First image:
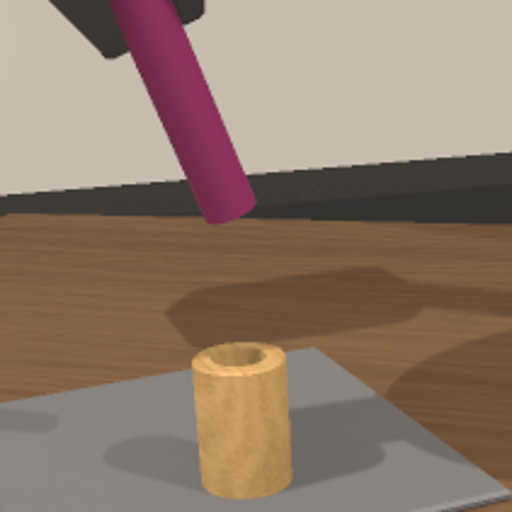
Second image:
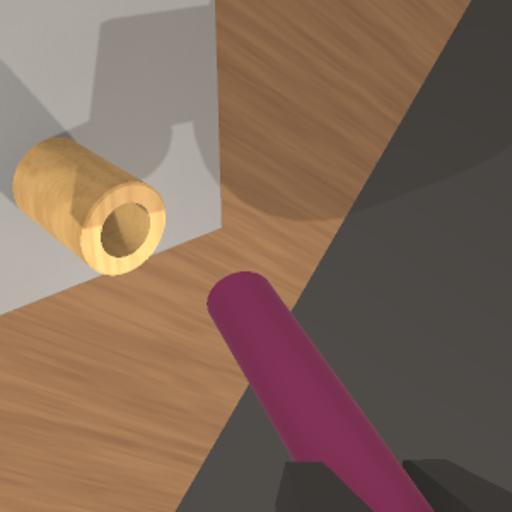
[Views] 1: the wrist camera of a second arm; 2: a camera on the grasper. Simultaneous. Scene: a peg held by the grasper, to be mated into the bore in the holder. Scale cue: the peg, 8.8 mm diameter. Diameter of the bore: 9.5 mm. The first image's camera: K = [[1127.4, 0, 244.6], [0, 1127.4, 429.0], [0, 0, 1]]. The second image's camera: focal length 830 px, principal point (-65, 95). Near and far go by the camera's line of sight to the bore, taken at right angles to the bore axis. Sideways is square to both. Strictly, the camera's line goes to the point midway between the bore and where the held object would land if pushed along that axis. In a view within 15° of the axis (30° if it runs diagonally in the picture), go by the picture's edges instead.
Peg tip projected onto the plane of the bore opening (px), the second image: (128, 224)
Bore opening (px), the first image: (238, 356)
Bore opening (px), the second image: (125, 230)
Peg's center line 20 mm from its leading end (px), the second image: (310, 409)
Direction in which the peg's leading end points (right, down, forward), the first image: [0.37, 0.78, 0.51]
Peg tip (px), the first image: (230, 210)
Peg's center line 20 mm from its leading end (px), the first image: (181, 96)
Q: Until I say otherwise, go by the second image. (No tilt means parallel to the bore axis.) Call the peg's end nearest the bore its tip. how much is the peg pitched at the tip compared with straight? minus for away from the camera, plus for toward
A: -13°
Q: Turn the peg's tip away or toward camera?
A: toward
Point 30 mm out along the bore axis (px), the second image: (266, 327)
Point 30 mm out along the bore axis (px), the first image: (226, 179)
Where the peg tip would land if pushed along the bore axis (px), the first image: (240, 354)
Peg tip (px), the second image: (239, 299)
